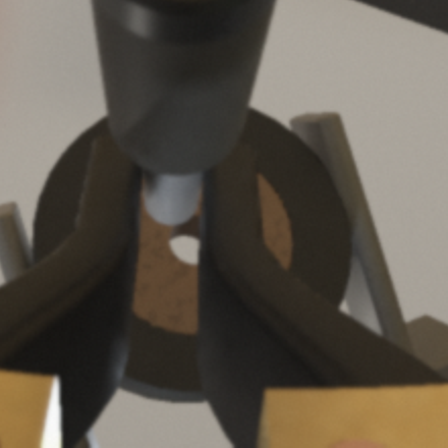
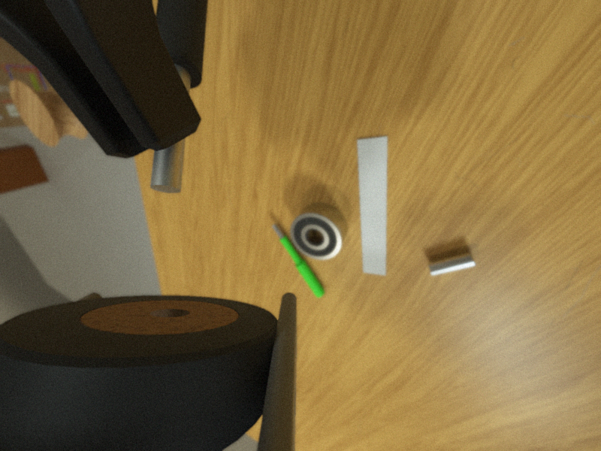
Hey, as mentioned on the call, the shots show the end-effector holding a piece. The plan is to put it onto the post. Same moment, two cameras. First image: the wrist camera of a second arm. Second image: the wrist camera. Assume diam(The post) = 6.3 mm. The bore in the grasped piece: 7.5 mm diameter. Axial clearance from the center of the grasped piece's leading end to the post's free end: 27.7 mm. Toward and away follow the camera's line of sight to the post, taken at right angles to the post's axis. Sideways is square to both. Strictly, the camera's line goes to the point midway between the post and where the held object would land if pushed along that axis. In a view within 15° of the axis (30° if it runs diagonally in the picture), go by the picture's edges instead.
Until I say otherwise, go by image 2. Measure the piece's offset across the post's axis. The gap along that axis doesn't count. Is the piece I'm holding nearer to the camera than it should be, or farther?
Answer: It's nearer than it should be.
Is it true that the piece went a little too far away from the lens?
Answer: No
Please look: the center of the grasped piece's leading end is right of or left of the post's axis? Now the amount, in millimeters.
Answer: right, 3.1 mm
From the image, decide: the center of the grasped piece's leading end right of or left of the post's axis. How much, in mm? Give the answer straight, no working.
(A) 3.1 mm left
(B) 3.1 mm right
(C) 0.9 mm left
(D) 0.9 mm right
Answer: B
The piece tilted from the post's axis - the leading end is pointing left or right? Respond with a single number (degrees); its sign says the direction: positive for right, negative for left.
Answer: 5
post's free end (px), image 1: (171, 199)
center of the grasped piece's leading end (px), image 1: (195, 239)
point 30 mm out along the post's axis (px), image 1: (168, 247)
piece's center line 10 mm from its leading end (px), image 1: (187, 253)
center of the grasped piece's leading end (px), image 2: (170, 312)
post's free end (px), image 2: (165, 189)
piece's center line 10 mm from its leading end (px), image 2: (161, 363)
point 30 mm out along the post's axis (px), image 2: (152, 323)
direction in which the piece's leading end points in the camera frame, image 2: [0.10, -0.98, 0.16]
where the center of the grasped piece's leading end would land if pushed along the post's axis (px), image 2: (181, 188)
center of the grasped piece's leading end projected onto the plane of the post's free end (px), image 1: (204, 193)
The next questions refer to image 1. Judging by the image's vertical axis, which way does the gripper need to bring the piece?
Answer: Down
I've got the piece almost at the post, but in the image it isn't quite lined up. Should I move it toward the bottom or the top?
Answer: bottom
